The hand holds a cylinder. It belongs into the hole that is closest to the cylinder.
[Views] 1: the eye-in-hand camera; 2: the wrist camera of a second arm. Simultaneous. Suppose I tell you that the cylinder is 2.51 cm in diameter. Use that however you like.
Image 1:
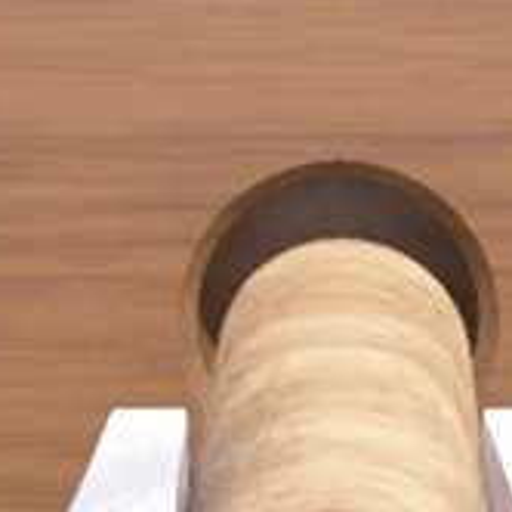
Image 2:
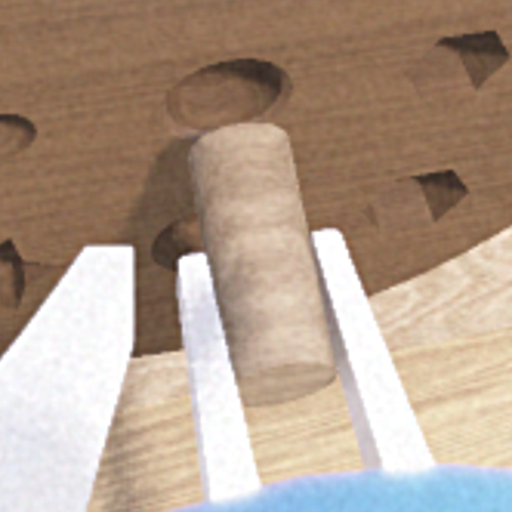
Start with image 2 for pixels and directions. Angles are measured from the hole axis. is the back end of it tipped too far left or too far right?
left
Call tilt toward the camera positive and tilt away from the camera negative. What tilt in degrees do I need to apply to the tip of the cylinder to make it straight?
-4.1°
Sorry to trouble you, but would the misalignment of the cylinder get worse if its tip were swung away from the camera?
No
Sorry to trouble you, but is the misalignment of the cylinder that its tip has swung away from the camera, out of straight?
No
